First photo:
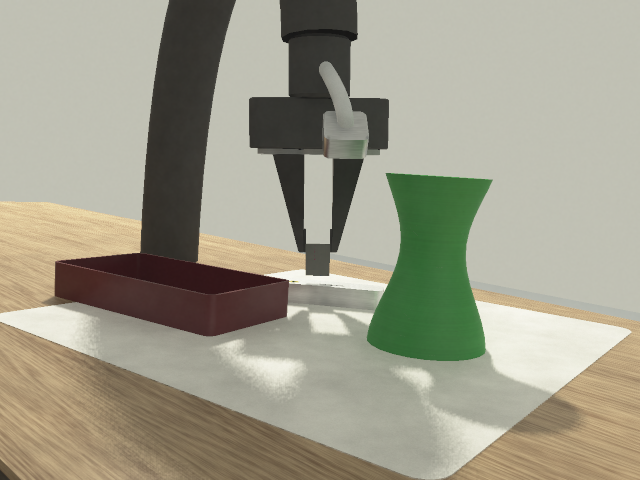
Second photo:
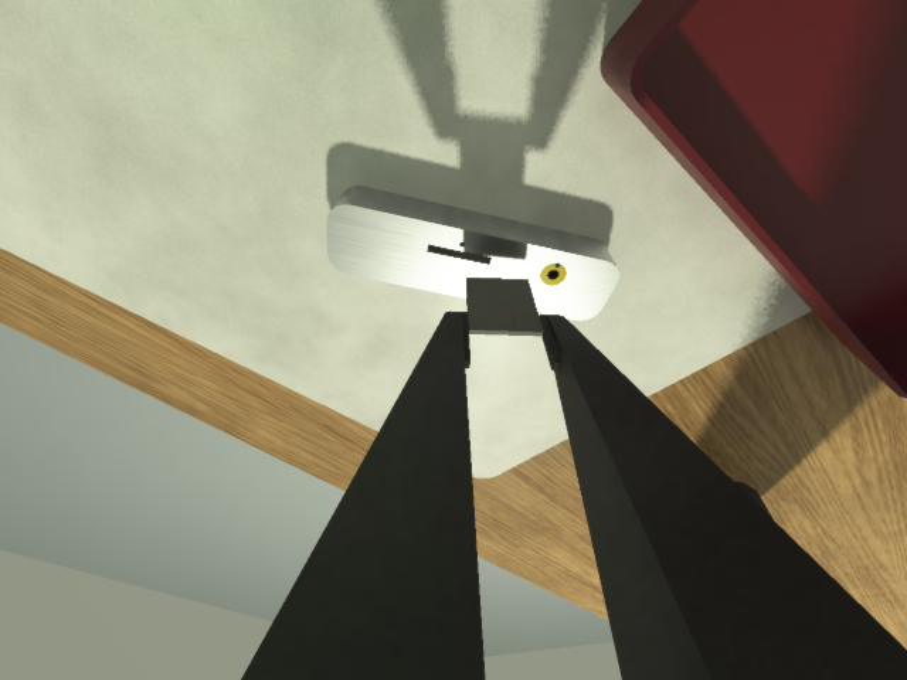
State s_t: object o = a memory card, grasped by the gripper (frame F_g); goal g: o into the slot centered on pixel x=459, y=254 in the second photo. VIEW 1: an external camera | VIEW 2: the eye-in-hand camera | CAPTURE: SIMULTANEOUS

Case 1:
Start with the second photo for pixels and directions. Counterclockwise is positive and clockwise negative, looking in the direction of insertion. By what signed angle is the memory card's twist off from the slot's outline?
+9°

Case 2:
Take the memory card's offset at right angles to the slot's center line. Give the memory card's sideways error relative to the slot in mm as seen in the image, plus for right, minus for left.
+14.3 mm

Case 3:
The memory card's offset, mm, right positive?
14.3 mm

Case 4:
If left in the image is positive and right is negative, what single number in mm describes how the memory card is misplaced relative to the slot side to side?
-14.3 mm

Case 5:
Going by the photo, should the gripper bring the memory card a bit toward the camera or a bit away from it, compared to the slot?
A bit toward the camera, 6.8 mm.

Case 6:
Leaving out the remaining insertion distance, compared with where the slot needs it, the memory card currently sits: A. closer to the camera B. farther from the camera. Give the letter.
B

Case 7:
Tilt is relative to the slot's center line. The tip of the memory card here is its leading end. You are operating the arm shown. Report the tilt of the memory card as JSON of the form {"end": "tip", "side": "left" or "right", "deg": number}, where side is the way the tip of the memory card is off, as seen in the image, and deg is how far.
{"end": "tip", "side": "left", "deg": 3}

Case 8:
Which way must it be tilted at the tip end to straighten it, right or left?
right
